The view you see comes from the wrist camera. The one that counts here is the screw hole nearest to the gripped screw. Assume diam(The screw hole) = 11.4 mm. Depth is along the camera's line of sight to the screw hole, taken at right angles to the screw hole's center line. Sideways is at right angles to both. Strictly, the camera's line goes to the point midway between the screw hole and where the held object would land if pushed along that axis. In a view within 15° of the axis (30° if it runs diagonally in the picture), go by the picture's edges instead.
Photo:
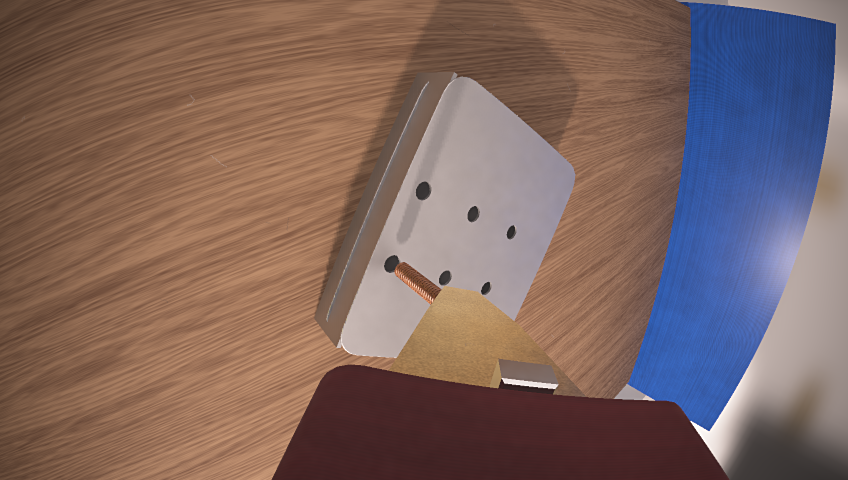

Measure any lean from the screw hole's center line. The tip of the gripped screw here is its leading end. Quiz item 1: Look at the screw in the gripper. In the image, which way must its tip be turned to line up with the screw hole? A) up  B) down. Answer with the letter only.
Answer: B

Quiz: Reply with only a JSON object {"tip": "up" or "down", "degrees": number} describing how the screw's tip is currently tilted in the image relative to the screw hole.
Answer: {"tip": "up", "degrees": 2}

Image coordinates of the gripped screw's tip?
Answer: (401, 269)

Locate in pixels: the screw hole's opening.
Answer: (392, 264)

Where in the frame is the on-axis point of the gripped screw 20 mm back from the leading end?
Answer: (420, 284)

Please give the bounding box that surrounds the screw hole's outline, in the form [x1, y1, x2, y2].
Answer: [384, 255, 400, 272]

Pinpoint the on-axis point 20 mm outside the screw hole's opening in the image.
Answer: (411, 277)

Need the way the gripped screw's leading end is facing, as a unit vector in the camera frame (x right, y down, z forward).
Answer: [-0.58, -0.36, 0.73]

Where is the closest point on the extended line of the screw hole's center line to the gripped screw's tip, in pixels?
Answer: (400, 269)
